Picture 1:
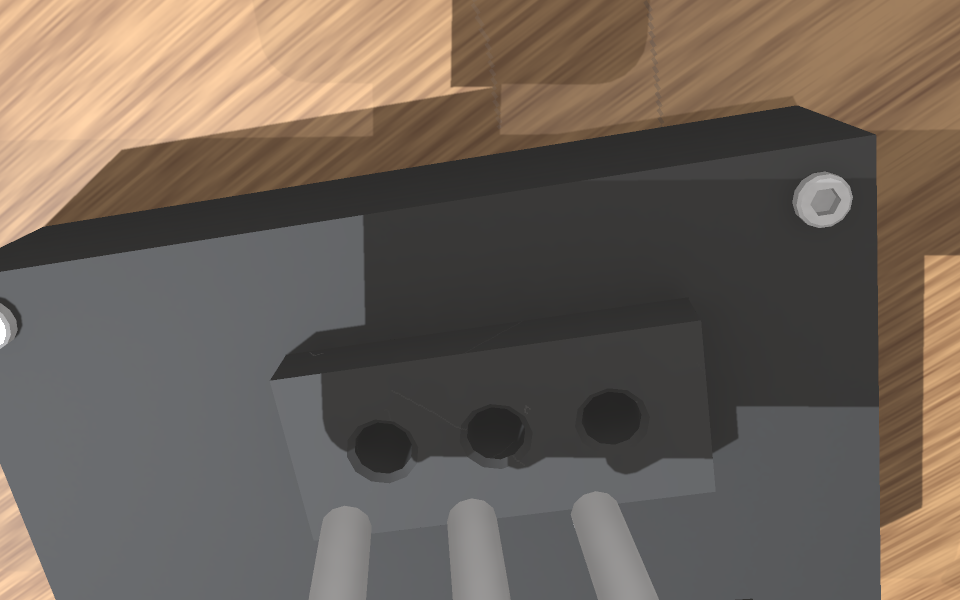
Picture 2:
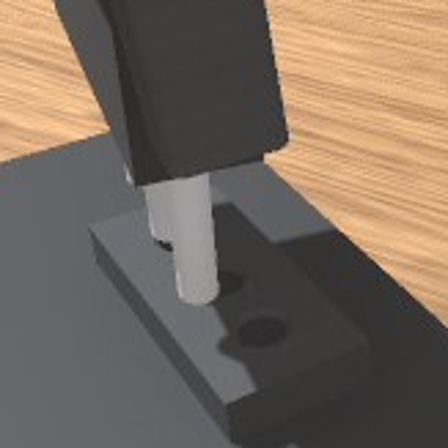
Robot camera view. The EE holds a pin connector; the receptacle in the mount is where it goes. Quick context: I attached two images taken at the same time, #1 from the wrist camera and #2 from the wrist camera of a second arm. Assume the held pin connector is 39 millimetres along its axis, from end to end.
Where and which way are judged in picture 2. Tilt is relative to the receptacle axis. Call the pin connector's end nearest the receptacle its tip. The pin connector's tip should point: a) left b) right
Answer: b

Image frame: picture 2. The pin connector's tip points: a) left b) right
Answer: a

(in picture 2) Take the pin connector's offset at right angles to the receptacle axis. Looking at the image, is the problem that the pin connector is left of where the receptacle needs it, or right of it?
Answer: It's left of it.

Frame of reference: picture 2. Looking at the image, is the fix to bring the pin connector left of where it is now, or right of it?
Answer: The fix is to bring it right.

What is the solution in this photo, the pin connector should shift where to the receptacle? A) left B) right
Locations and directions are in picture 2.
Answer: B

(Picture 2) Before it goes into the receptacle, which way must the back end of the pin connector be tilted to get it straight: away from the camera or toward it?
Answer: The back end must be tilted 6° away from the camera.

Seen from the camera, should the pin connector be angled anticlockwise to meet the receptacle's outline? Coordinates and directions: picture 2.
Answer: Yes

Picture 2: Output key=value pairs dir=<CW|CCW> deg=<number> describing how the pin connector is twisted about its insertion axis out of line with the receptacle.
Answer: dir=CW deg=9
